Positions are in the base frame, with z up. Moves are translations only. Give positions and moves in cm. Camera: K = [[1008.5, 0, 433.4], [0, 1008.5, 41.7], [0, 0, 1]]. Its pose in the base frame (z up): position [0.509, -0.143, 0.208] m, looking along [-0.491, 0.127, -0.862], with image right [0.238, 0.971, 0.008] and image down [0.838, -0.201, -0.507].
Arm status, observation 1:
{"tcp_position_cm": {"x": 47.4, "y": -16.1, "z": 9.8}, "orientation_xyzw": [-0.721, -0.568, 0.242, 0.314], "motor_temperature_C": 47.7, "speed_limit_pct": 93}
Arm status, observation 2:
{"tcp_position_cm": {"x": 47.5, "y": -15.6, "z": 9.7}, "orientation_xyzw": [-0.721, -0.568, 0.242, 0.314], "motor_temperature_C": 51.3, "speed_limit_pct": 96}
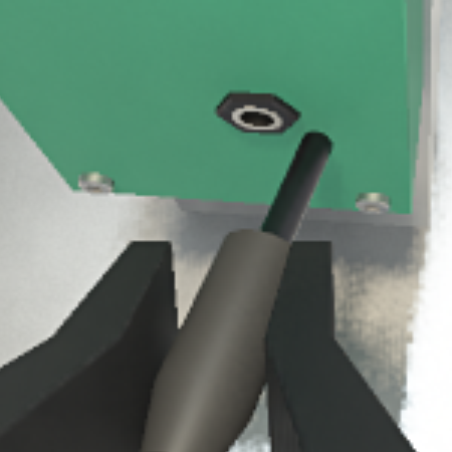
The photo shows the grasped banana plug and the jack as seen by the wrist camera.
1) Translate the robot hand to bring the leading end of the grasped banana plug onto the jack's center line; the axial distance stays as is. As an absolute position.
{"x": 47.3, "y": -16.3, "z": 10.0}
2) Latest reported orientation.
[-0.721, -0.568, 0.242, 0.314]
